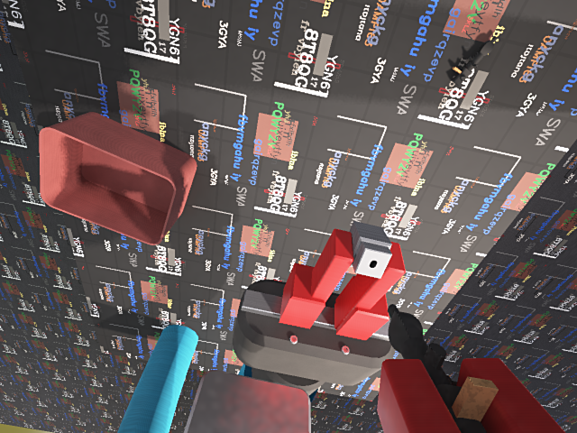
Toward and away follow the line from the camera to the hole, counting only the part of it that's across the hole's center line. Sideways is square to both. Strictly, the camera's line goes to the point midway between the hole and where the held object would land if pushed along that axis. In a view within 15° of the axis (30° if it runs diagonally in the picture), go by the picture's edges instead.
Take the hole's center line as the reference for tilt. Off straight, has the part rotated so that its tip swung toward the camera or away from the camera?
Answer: Away from the camera
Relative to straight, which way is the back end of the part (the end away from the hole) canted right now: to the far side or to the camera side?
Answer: Camera side
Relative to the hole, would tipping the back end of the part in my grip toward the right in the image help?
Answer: No
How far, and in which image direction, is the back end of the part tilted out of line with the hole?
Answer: 4.5° to the right
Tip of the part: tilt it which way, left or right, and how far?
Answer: 4.5° to the right
